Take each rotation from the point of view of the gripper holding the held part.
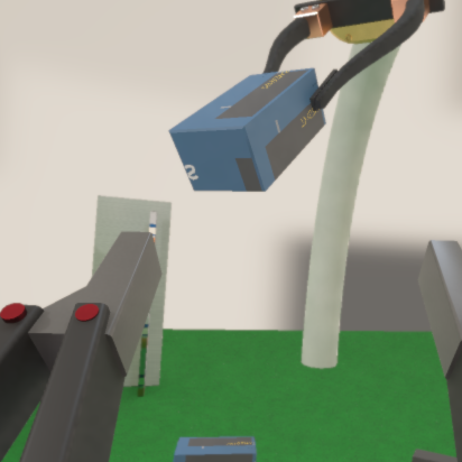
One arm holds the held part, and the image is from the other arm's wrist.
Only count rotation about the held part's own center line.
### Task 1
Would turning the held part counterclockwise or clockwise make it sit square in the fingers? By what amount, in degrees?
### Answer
1° clockwise
